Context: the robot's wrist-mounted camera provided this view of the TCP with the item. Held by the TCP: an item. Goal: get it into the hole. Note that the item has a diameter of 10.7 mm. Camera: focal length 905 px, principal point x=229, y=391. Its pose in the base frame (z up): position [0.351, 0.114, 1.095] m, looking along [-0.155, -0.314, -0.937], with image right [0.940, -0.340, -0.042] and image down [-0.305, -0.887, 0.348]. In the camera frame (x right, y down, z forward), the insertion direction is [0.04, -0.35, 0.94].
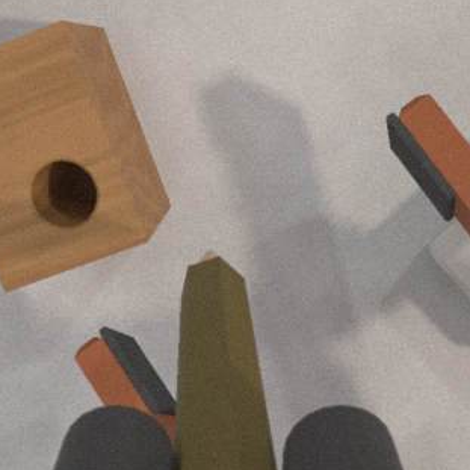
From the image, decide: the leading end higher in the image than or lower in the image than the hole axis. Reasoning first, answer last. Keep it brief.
Leading end at x=210, y=252, hole at x=63, y=194
Gap along the axis ≈ 17.2 mm
Pushed straight in, it lands at x=215, y=235
Its miss has a component of 39.1 px down in the image
Scale that way ≈ 5.09 px/mm
Offset = 39.1 / 5.09 = 7.7 mm
=> lower

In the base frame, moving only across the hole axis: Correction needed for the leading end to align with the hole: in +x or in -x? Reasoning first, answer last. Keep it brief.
Move right ≈ -30.0 mm, along [0.94, -0.34, 0.00]
Move down in the image ≈ -7.7 mm, along [-0.34, -0.94, 0.00]
x: -30.0 × 0.94 + -7.7 × -0.34 = -25.6 mm
=> -x

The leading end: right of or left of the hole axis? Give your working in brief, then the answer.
Leading end at x=210, y=252, hole at x=63, y=194
Gap along the axis ≈ 17.2 mm
Pushed straight in, it lands at x=215, y=235
Its miss has a component of 151.1 px right
Scale that way ≈ 5.04 px/mm
Offset = 151.1 / 5.04 = 30.0 mm
=> right

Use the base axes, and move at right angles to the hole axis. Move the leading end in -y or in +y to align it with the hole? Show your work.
Move right ≈ -30.0 mm, along [0.94, -0.34, 0.00]
Move down in the image ≈ -7.7 mm, along [-0.34, -0.94, 0.00]
y: -30.0 × -0.34 + -7.7 × -0.94 = 17.4 mm
=> +y

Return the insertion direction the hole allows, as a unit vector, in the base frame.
[0.00, 0.00, -1.00]

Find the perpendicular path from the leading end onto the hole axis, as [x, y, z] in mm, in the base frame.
[-25.6, 17.4, 0.0]

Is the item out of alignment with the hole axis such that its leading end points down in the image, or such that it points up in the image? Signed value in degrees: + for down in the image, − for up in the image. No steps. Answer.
-3

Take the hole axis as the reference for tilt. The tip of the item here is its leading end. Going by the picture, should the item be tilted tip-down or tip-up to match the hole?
tip-down

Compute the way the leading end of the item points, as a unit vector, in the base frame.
[-0.05, 0.08, -1.00]
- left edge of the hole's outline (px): x=30, y=194
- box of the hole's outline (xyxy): [30, 160, 96, 228]
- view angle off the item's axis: 15 deg
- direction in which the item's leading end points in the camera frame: [-0.03, -0.40, 0.91]
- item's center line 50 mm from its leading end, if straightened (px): x=186, y=331
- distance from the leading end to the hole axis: 31.0 mm
